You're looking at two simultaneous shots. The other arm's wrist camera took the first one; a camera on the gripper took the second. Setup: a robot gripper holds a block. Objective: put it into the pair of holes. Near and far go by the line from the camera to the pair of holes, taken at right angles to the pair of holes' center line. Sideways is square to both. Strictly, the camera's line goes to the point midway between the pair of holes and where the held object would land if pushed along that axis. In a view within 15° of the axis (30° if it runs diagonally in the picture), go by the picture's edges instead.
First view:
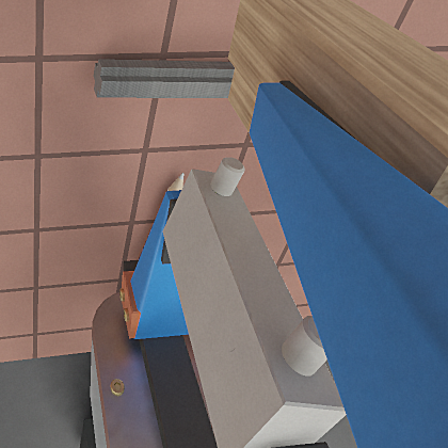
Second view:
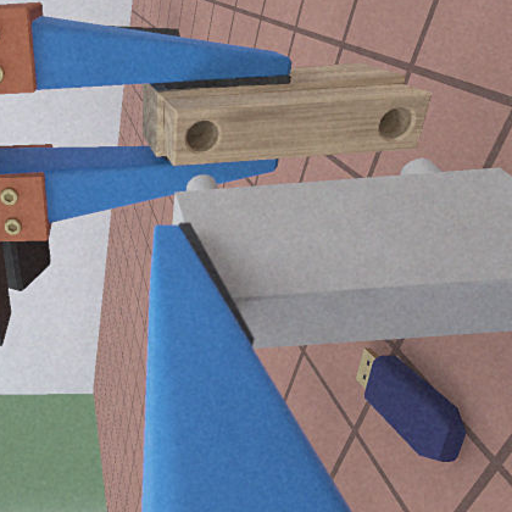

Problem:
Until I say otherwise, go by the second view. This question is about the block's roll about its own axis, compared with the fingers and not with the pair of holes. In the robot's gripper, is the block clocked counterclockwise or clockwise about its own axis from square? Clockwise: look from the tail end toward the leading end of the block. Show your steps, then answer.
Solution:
Across its leading end, its midline runs from (186, 186) to (428, 167)
Square in the fingers, that would run from (187, 178) to (424, 175)
So it's rolled about 4° counterclockwise
So: counterclockwise
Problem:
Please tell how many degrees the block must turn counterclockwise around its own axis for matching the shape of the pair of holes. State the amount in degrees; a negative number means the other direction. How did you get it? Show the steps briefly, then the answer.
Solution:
Across its leading end, its midline runs from (186, 186) to (428, 167)
Matched to the pair of holes, that would run from (186, 183) to (427, 170)
So it's rolled about 1° counterclockwise
So: -1
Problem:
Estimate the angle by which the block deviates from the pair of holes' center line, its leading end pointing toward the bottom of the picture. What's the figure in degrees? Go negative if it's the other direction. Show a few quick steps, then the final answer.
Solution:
Leading end at (306, 177)
30 mm back along its center line: (388, 290)
If it were straight, that would be at (408, 254)
The difference has a component of 42.9 px toward the bottom of the picture
At about 7.34 px/mm, that's 42.9 / 7.34 = 5.8 mm
Its tail end leans asin(5.8 / 30) = 11° that way, so its leading end points toward the top of the picture
So: -11
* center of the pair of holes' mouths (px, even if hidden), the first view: (305, 175)
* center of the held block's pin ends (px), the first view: (269, 229)
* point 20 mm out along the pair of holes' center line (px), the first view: (280, 241)
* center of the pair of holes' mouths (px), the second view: (300, 130)
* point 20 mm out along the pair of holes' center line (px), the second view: (353, 161)
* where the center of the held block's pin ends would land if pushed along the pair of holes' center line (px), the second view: (281, 157)
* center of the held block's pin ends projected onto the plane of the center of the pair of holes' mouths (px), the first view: (283, 189)
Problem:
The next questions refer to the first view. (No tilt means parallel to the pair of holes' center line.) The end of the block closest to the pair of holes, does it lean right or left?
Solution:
It leans right.
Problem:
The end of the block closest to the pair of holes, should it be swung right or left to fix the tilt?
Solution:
It should be swung left.
